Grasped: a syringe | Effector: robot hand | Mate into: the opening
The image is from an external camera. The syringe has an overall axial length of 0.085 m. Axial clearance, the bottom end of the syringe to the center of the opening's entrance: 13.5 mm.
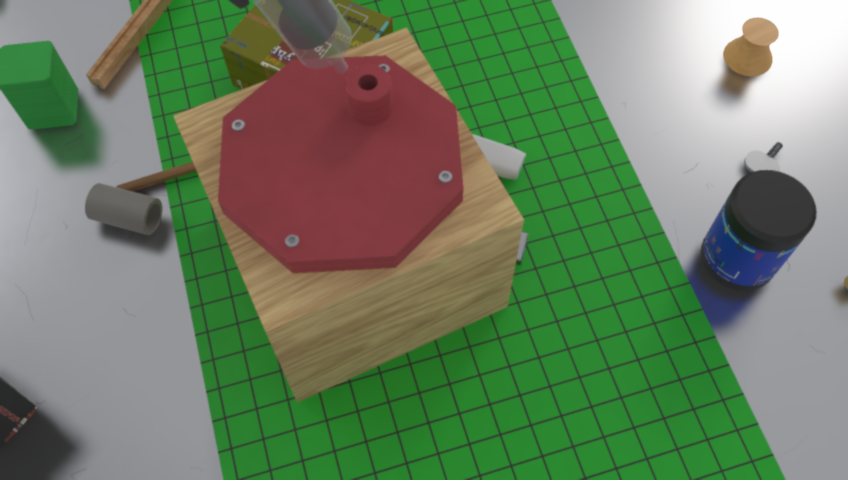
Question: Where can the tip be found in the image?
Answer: [342, 68]

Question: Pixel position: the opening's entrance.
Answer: [368, 82]

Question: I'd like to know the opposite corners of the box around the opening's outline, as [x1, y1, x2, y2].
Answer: [358, 74, 377, 90]

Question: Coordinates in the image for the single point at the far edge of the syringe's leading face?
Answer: [341, 63]

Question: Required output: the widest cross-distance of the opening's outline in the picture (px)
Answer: 20 px

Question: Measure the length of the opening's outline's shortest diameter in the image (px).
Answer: 16 px

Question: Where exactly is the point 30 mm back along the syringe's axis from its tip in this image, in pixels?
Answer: [307, 19]

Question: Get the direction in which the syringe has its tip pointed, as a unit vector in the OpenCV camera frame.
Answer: [0.31, 0.37, 0.87]

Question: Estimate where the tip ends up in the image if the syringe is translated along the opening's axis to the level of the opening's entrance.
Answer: [345, 91]

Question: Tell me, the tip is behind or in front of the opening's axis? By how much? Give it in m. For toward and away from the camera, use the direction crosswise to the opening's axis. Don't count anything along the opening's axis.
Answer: in front, 0.003 m

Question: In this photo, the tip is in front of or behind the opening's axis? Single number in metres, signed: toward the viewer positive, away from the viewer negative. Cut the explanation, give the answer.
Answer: +0.003

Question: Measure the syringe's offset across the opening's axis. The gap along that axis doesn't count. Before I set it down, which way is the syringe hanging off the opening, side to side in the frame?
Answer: Left

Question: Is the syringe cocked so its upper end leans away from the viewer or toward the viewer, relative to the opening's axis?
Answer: toward

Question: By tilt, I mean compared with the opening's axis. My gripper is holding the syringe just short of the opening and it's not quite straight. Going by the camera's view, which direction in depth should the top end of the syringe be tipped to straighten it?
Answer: Away from the camera

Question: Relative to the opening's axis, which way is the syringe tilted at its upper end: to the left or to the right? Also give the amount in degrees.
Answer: left, 18°

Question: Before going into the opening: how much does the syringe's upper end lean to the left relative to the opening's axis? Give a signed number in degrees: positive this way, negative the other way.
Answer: +18
